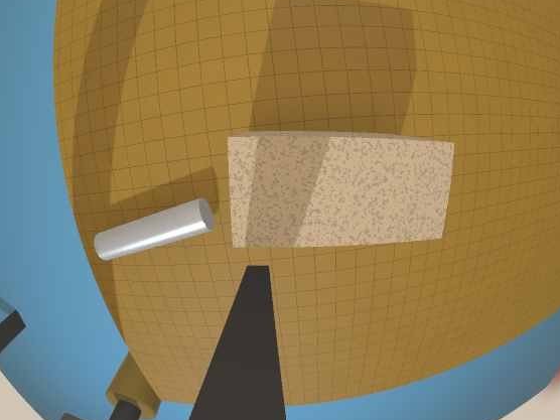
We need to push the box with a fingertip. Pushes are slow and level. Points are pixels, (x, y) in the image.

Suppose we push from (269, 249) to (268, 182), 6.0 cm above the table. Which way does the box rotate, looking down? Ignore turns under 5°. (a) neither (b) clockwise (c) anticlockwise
b
